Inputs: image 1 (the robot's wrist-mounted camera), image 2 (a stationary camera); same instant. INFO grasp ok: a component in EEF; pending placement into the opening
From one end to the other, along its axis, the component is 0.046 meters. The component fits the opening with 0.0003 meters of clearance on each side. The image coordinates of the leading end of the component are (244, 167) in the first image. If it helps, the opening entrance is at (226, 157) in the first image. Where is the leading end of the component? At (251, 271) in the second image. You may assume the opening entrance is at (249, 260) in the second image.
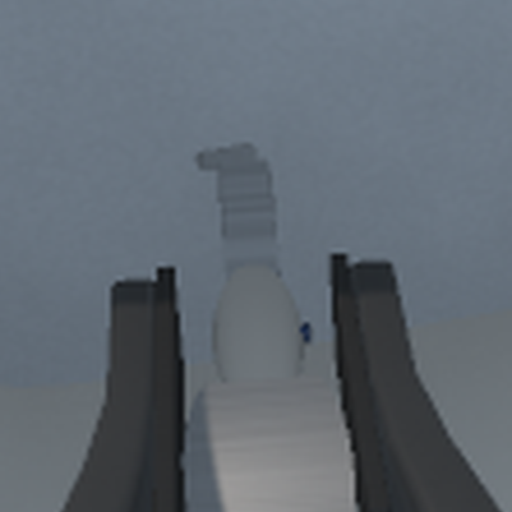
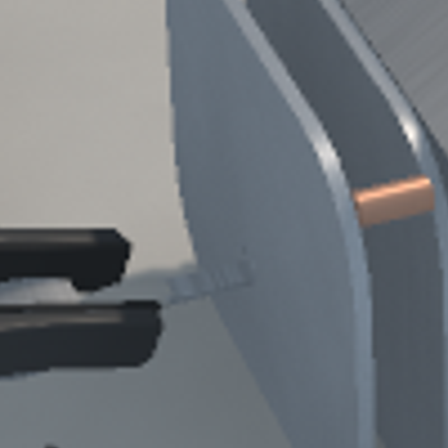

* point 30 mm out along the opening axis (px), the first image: (245, 427)
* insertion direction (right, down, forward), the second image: [0.95, -0.20, 0.24]
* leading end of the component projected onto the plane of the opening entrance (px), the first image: (244, 166)
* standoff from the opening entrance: 0.2 mm
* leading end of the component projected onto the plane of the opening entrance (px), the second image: (252, 271)

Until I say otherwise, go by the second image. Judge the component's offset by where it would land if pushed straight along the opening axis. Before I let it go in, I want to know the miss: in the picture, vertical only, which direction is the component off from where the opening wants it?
Down
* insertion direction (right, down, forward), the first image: [-0.08, -0.73, 0.68]
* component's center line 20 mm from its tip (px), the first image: (258, 339)
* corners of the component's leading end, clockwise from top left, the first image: (217, 162), (269, 158), (270, 173), (218, 177)

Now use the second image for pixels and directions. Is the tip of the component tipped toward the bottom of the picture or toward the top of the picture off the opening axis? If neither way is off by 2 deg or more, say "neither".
neither

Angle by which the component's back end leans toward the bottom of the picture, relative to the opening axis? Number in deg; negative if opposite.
0.1
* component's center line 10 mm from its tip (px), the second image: (188, 287)
